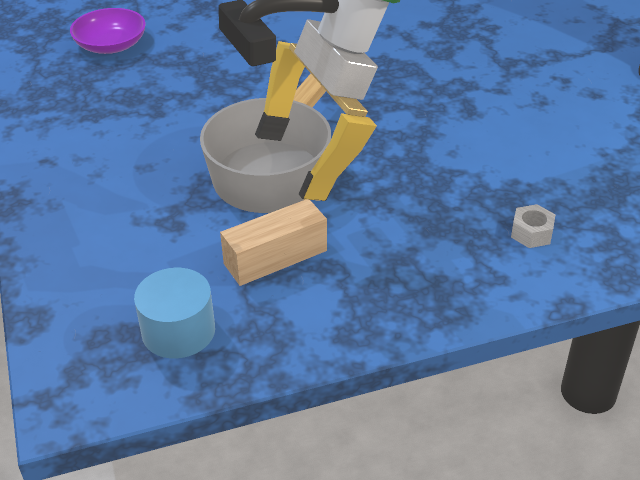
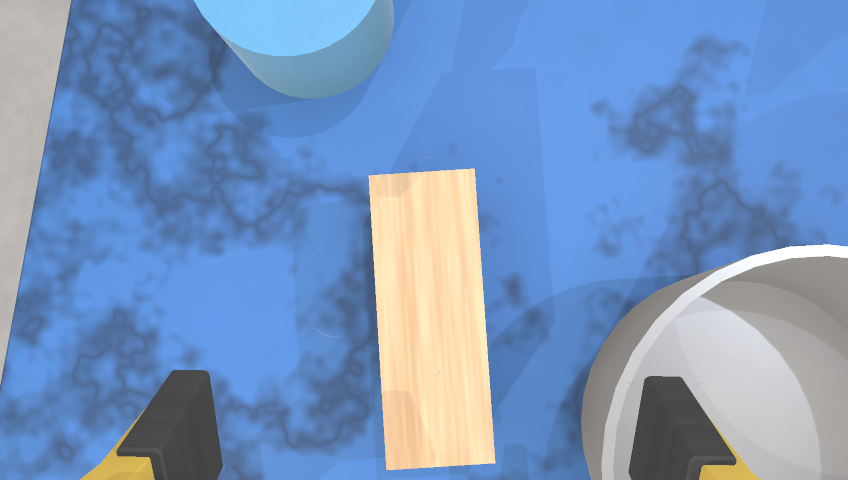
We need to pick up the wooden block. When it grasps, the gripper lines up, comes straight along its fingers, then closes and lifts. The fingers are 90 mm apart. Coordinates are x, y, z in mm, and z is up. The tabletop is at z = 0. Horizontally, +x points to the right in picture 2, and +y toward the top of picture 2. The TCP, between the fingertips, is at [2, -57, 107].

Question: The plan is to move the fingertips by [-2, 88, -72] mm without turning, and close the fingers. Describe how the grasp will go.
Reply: The fingers miss it, and close on air.

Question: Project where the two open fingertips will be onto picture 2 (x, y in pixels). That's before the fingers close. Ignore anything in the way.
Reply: [290, 108] and [552, 111]

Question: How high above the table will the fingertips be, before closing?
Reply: 35 mm

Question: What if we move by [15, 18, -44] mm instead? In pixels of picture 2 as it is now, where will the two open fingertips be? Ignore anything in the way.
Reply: [323, 319] and [633, 323]

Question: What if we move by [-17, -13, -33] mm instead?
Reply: [195, 439] and [528, 444]

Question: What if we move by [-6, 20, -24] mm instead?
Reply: [230, 317] and [579, 321]
